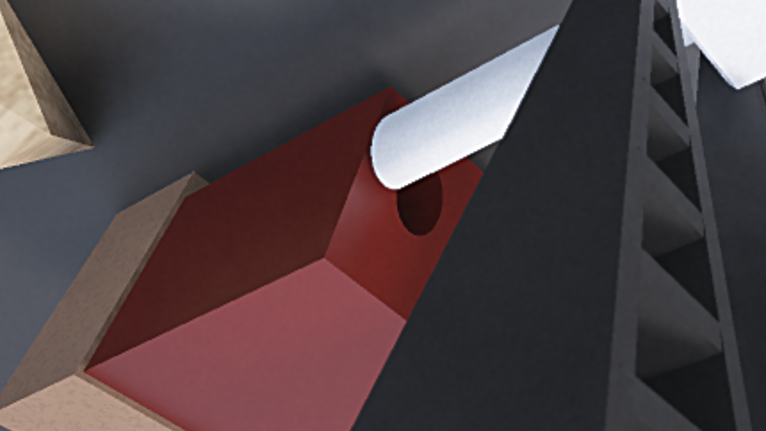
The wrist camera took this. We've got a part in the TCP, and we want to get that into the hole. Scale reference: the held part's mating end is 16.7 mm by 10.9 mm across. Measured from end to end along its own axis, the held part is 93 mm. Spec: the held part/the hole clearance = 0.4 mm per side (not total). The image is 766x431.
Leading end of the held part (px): [395, 150]
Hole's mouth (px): [420, 195]
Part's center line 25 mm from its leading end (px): [501, 95]
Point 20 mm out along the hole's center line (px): [503, 155]
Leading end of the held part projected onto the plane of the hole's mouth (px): [387, 154]
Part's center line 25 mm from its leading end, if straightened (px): [502, 96]
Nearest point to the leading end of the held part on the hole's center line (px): [428, 191]
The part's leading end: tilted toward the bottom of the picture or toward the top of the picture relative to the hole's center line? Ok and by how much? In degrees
0°
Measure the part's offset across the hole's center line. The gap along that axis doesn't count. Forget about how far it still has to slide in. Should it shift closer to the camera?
No
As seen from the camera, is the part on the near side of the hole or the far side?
near
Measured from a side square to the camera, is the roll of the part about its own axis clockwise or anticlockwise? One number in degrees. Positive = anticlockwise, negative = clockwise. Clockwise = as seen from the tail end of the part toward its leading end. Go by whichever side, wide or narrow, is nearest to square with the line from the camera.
+33
